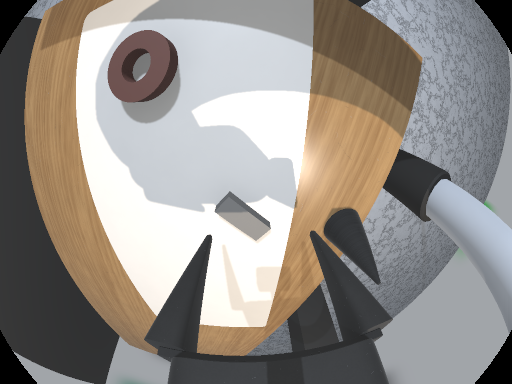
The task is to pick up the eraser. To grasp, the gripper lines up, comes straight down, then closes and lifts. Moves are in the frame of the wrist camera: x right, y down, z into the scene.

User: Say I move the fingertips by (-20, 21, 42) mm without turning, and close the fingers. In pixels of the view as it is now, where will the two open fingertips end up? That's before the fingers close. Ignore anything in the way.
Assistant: (204, 244) and (282, 242)

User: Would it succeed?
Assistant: No

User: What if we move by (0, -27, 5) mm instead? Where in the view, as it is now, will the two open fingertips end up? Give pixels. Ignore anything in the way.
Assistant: (212, 207) and (309, 204)

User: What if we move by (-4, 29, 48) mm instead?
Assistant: (219, 250) and (294, 247)

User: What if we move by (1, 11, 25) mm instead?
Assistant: (218, 241) and (303, 238)
